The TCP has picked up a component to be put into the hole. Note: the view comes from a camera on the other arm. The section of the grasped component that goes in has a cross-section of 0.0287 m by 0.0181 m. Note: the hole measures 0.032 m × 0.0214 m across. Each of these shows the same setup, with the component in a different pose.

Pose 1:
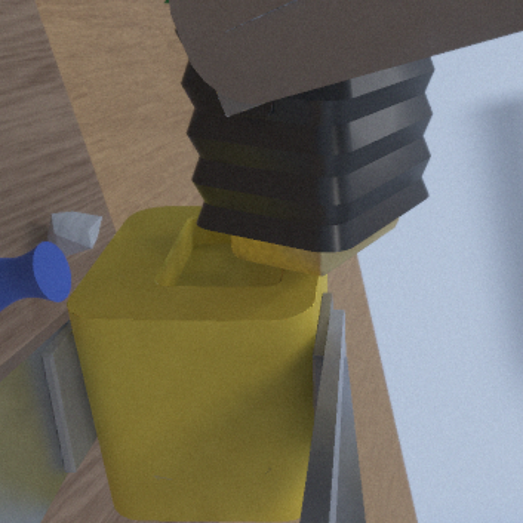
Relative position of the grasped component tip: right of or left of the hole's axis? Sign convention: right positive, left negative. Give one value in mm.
16.5

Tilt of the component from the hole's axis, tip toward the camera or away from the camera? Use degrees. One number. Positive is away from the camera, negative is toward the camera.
-3

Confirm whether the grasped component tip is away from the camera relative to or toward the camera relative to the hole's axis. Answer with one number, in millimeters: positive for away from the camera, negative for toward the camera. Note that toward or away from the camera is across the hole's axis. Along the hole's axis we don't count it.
-9.6

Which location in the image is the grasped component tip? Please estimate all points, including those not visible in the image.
(320, 241)

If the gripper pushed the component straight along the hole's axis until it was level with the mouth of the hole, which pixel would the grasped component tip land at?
(320, 264)

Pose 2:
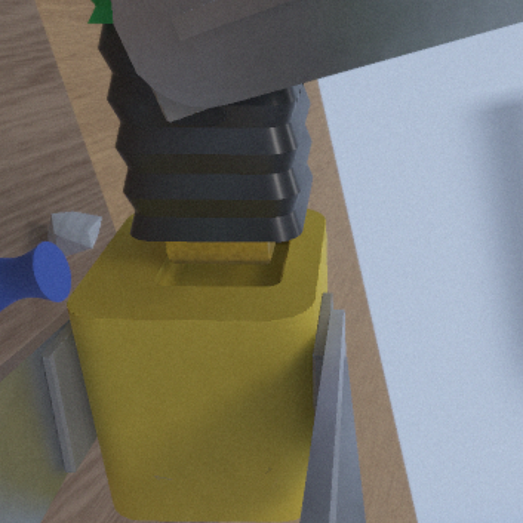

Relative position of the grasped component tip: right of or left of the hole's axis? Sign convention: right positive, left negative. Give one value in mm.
0.6

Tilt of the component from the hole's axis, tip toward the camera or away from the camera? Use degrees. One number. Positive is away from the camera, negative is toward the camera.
0

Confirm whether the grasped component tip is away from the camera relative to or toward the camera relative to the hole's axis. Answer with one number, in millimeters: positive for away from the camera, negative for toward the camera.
1.0

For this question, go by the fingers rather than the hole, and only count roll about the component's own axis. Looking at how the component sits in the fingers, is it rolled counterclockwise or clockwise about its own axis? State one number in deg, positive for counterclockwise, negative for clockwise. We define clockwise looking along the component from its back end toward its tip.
2

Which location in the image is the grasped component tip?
(232, 233)

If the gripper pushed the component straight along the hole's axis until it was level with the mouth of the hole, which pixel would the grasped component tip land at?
(233, 245)
